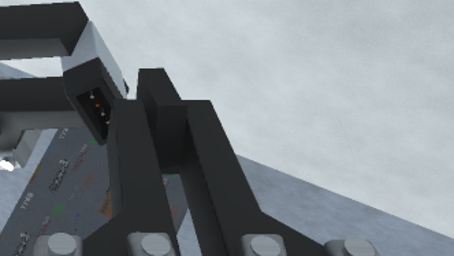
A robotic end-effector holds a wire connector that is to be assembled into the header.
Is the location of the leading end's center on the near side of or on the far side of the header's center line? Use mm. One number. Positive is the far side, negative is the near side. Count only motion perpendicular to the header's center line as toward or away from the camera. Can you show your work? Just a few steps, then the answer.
Leading end at (147, 97), header at (101, 114)
Gap along the axis ≈ 3.6 mm
Pushed straight in, it lands at (145, 87)
Its miss has a component of 17.6 px to the near side
Scale that way ≈ 3.32 px/mm
Offset = 17.6 / 3.32 = 5.3 mm
Answer: -5.3
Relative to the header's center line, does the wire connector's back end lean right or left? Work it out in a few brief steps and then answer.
Leading end at (147, 97)
10 mm back along its center line: (159, 121)
If it were straight, that would be at (155, 127)
The difference has a component of 4.9 px right
At about 4.82 px/mm, that's 4.9 / 4.82 = 1.0 mm
Its back end leans asin(1.0 / 10) = 6° that way, so its leading end points left
Answer: right
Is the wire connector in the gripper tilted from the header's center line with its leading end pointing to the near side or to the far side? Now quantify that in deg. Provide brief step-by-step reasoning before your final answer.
If it were straight, the wire connector would be seen about 41° from end-on
It's seen about 33° from end-on
Its back end leans 41 - 33 = 8° to the near side, so its leading end points to the far side
Answer: far side, 8 degrees
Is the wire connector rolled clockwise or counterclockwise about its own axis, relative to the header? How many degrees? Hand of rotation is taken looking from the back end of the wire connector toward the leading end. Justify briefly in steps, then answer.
Across its leading end, its midline runs from (135, 97) to (159, 97)
Matched to the header, that would run from (136, 103) to (158, 91)
So it's rolled about 30° clockwise
Answer: clockwise, 30 degrees
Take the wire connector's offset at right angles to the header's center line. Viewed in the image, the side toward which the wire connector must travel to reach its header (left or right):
Left
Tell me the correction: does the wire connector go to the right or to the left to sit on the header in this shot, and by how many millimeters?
To the left, 11.0 millimeters
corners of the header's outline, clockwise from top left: (75, 96), (98, 86), (125, 131), (103, 140)
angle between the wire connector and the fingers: 10 degrees
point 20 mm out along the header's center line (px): (112, 176)
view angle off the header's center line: 42 degrees
